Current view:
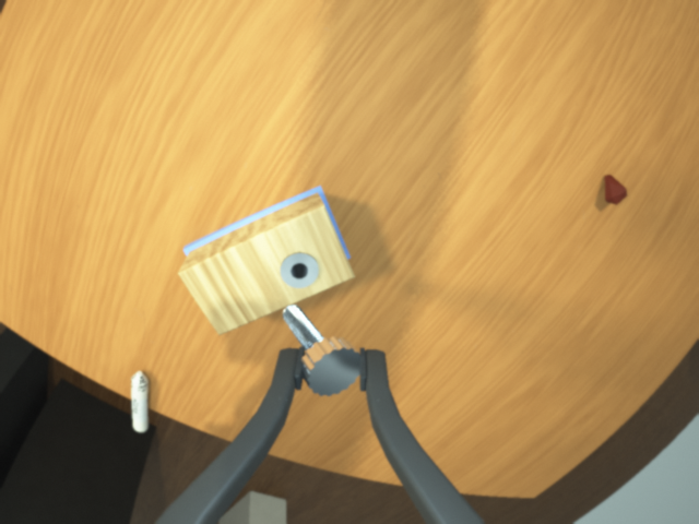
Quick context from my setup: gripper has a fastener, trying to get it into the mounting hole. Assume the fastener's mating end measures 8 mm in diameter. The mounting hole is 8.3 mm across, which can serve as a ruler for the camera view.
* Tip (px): (291, 313)
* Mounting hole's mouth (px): (299, 271)
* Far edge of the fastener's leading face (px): (292, 320)
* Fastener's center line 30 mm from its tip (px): (323, 356)
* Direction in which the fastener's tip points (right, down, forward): [-0.47, -0.37, 0.80]
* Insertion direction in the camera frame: [-0.20, -0.42, 0.89]
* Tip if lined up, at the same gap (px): (305, 304)

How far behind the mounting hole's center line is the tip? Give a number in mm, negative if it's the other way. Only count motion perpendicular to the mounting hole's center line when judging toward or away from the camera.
+2.9

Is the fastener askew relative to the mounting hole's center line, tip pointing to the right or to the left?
Left

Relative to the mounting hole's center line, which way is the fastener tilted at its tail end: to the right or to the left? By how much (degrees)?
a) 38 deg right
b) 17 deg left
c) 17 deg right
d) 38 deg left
c

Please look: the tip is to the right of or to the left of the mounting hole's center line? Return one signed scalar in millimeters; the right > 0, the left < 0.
-5.7

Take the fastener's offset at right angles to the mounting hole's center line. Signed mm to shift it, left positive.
-5.7 mm
